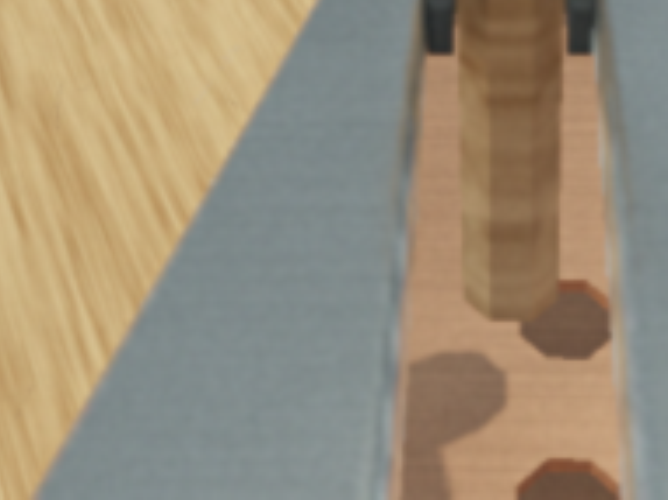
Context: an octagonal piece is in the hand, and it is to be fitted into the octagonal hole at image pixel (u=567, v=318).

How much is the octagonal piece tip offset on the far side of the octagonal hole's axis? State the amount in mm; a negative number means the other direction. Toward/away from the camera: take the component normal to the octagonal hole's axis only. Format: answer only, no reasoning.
-7.2
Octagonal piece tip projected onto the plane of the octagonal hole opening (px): (510, 370)
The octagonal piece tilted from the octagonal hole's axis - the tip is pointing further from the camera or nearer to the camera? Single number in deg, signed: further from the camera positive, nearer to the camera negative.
0
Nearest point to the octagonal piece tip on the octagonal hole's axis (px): (569, 231)
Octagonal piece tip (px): (510, 283)
